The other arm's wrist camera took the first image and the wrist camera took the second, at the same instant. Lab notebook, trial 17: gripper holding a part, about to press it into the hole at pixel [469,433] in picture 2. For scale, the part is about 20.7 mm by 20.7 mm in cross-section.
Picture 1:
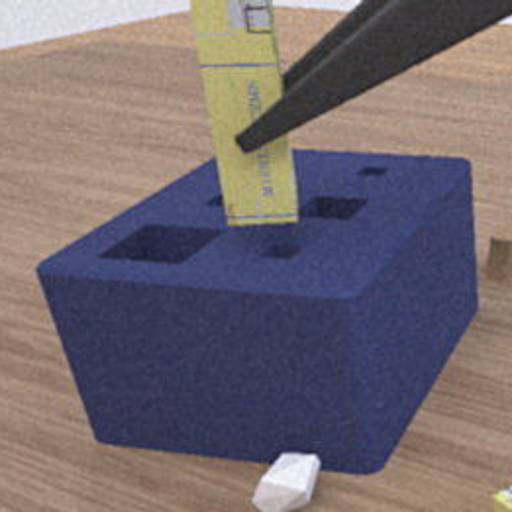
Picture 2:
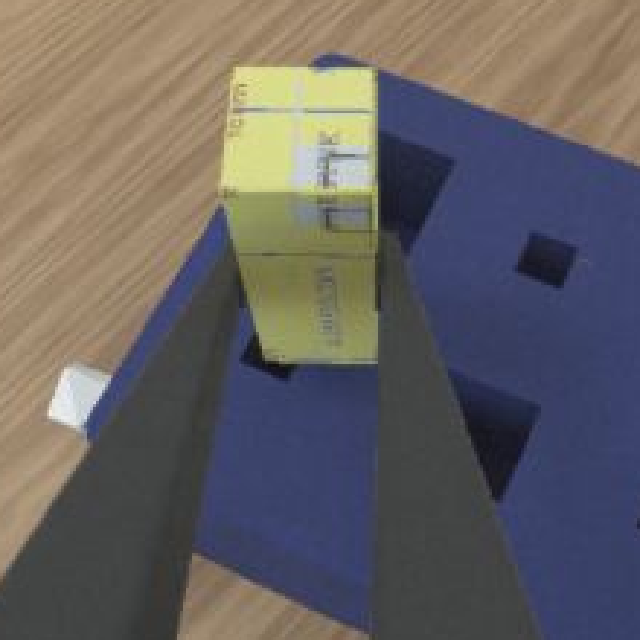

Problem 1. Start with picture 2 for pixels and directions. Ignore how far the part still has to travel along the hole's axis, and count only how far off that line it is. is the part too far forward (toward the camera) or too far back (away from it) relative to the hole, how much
too far back, 19.0 mm

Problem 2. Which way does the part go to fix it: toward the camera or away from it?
Toward the camera, 19.0 mm.

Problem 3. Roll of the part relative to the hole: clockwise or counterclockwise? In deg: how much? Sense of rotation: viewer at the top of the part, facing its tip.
counterclockwise, 24°

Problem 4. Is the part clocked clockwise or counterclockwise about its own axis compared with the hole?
counterclockwise

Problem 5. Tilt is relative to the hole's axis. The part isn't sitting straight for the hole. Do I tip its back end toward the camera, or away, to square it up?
Away

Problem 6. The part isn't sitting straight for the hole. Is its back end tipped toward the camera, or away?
Toward
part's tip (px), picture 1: [264, 212]
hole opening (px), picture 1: [331, 207]
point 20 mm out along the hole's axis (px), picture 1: [323, 149]
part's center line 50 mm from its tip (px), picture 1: [238, 42]
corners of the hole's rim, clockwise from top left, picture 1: [290, 216], [315, 195], [370, 199], [348, 219]
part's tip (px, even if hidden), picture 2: [323, 312]
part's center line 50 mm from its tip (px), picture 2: [306, 182]
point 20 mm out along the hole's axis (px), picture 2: [479, 396]
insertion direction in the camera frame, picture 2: [-0.01, 0.60, 0.80]
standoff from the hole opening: 9.7 mm
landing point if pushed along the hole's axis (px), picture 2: [324, 333]
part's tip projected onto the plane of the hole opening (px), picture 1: [269, 241]
